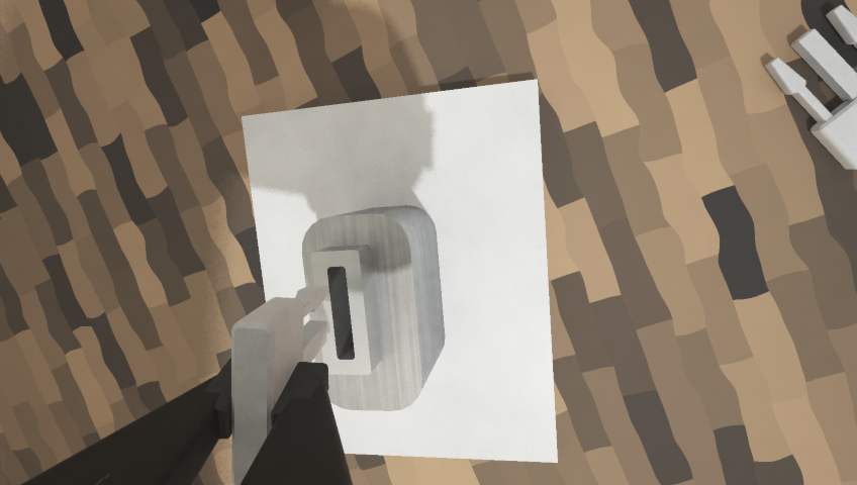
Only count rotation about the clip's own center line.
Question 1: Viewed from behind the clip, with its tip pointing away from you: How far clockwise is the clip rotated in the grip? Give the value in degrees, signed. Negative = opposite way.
0
